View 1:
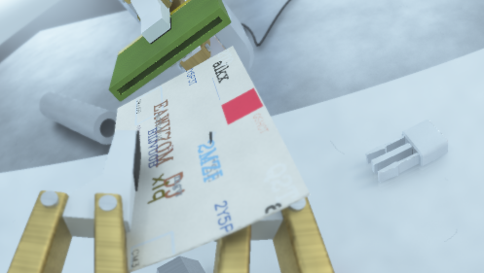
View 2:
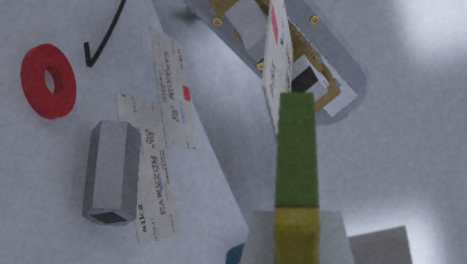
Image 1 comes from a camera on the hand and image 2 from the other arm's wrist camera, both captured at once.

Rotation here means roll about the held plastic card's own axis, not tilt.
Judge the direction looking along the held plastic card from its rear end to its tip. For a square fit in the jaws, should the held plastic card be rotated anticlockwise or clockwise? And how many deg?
clockwise, 30°
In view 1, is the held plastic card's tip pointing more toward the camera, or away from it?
away
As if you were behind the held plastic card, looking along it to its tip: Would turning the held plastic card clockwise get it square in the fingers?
yes
